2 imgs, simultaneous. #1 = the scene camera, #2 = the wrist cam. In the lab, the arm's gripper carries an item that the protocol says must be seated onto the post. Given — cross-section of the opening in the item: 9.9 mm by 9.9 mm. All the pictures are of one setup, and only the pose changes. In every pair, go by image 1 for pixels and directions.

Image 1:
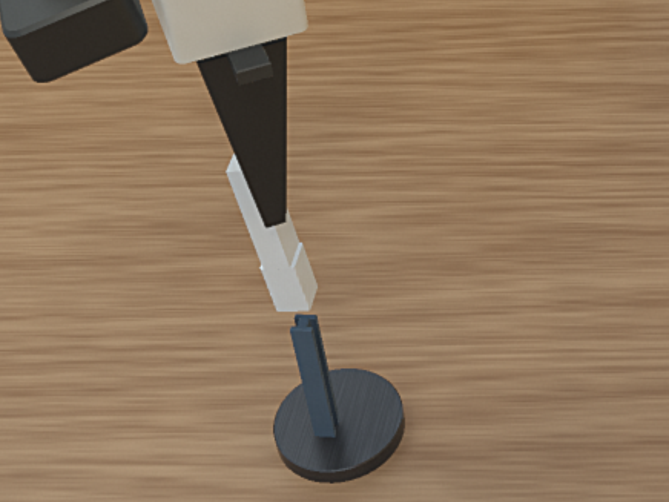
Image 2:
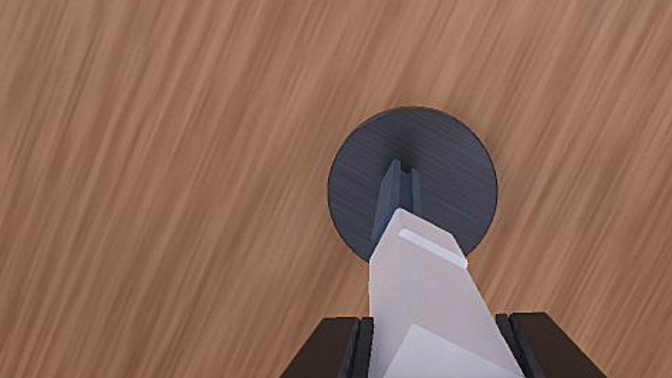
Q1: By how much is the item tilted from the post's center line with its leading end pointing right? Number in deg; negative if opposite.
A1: 5
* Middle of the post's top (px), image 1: (303, 321)
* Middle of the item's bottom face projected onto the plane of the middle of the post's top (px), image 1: (301, 315)

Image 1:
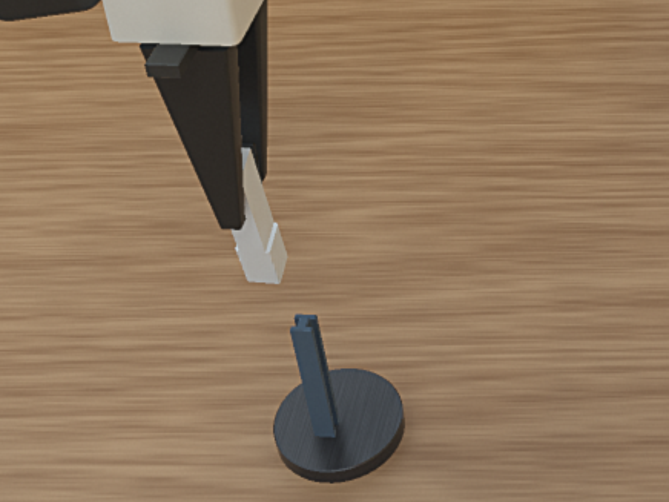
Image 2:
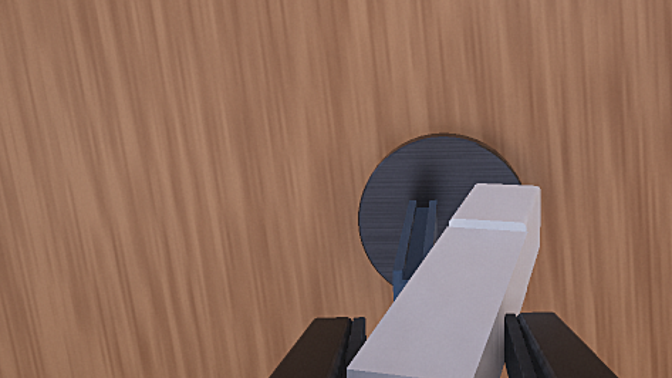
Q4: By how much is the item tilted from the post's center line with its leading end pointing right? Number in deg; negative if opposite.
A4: 3
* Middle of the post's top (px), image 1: (303, 321)
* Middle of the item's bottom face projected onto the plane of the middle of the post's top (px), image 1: (270, 281)

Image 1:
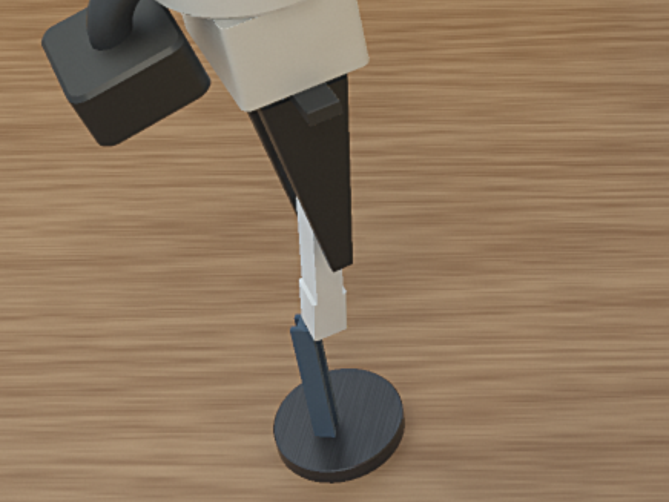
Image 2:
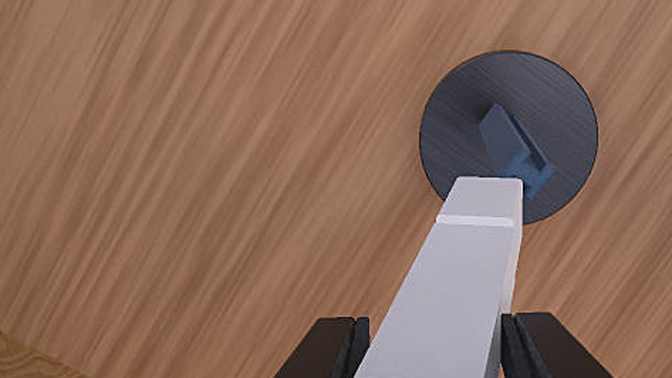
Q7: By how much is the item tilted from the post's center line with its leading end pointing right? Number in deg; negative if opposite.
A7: -5
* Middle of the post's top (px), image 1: (303, 321)
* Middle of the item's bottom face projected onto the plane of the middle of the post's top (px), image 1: (325, 328)
